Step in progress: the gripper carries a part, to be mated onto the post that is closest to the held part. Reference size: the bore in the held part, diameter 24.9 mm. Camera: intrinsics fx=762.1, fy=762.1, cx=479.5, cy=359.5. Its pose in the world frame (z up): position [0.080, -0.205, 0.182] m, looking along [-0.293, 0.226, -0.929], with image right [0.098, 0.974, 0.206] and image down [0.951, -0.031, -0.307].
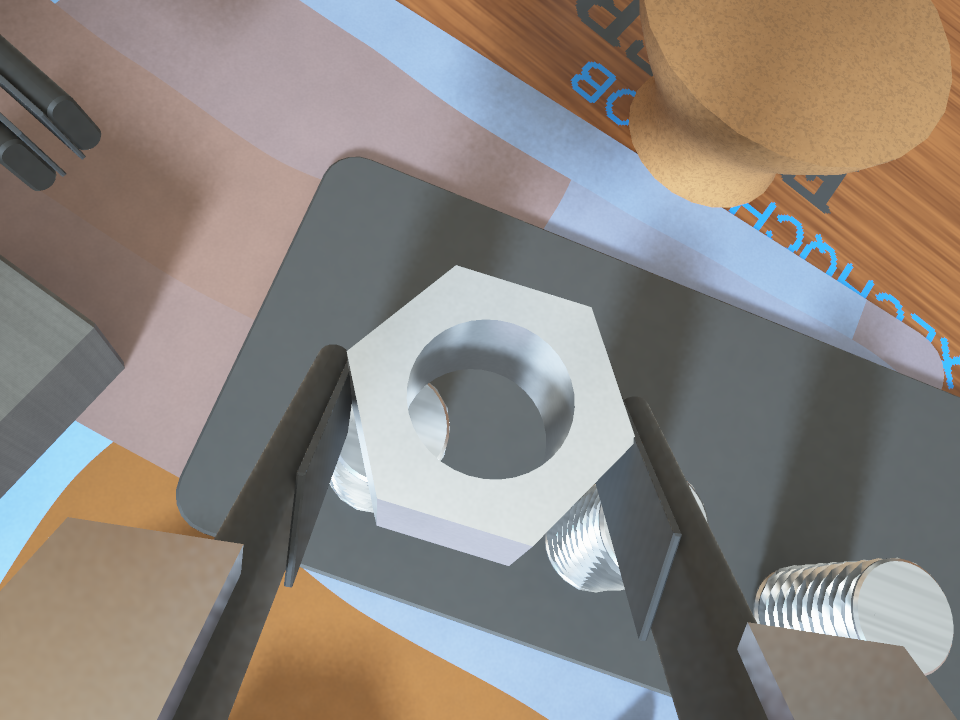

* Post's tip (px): x=390, y=424
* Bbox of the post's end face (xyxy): [331, 369, 446, 482]
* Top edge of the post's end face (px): x=392, y=370
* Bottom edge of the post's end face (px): x=387, y=482
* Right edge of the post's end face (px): x=446, y=427
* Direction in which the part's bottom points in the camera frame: [-0.13, 0.38, 0.92]
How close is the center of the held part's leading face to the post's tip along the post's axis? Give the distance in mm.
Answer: Hard to tell when looking along the axis: probably 7 to 23 mm. A side view would help.
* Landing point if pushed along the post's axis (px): x=458, y=454
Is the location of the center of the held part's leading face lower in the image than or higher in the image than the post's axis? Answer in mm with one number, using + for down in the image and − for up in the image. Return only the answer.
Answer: +5.1
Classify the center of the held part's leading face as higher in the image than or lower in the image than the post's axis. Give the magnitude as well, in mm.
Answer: Lower, 5.1 mm
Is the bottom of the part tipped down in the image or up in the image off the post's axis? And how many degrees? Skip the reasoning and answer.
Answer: Down, 4°
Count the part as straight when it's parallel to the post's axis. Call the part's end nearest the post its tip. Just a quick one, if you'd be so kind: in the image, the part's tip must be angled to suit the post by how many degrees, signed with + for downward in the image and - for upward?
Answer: -4°
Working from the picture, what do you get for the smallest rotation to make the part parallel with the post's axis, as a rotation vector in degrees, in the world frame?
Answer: [-4, 5, 0]
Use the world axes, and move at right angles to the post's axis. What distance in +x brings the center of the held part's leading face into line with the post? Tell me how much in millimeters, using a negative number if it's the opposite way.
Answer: -6.4
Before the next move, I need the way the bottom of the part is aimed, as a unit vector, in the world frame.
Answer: [0.08, 0.07, -0.99]
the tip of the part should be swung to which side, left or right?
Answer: left
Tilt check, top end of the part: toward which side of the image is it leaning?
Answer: Left
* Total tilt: 6°
